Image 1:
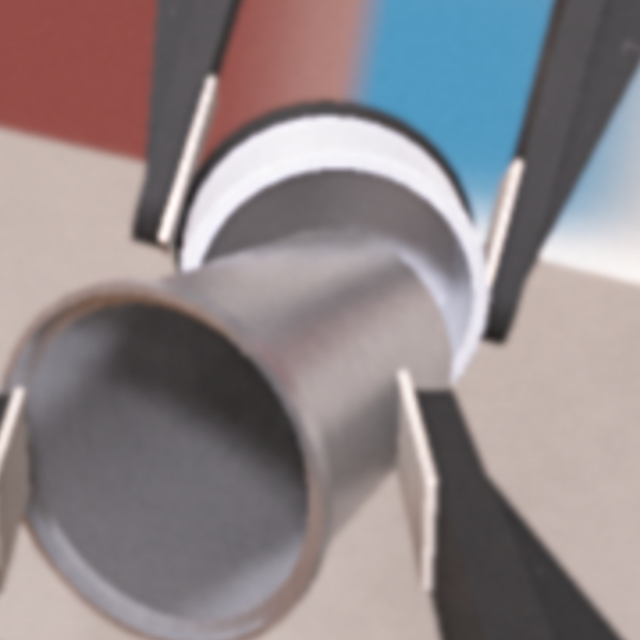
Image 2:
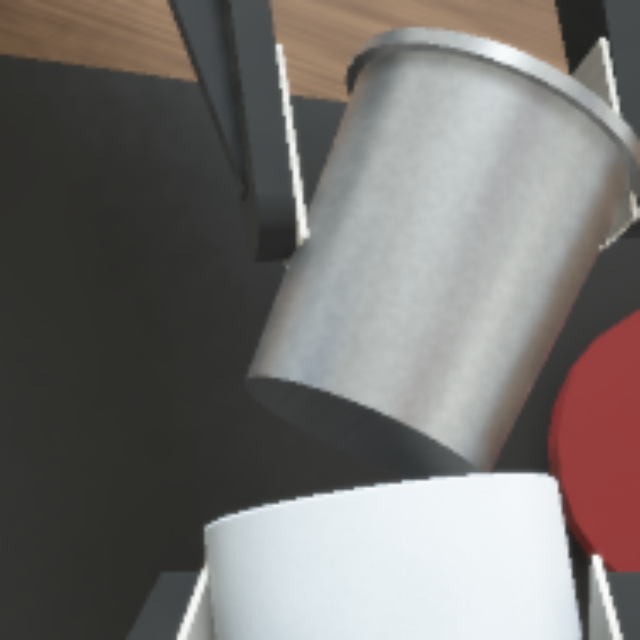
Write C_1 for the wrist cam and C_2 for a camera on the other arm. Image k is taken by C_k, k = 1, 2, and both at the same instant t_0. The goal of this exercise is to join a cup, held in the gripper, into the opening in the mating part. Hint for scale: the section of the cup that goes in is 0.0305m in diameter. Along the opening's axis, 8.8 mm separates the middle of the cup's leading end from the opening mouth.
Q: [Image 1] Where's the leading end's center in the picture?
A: (339, 347)

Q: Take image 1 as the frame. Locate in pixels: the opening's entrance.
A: (333, 301)

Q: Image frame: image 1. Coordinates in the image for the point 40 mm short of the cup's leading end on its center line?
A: (164, 461)

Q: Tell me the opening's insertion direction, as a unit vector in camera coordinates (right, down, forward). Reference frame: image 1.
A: [0.02, -0.34, 0.94]

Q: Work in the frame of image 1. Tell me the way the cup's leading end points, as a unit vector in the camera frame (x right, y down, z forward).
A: [0.53, -0.24, 0.82]

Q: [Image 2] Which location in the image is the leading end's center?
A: (364, 434)

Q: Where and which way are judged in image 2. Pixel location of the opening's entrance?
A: (381, 505)

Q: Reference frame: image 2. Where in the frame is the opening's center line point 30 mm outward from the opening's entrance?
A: (346, 255)

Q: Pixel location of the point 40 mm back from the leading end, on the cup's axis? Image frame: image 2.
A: (489, 144)

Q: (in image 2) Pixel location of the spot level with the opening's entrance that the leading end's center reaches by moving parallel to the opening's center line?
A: (374, 508)

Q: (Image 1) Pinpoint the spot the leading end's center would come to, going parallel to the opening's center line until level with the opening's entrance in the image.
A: (334, 321)

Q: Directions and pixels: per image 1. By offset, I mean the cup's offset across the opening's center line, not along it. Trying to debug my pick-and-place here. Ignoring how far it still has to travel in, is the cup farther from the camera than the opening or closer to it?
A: Farther

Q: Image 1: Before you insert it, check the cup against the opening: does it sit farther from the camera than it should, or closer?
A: Farther

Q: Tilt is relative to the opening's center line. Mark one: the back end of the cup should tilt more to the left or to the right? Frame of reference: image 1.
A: right

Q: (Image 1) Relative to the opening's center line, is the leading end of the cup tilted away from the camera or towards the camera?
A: Away

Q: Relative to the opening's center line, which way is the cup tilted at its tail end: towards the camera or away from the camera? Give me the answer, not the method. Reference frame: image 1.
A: Towards

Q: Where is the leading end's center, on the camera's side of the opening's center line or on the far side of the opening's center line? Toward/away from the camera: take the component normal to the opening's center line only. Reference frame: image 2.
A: Far side

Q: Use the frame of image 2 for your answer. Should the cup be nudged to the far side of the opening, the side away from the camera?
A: No
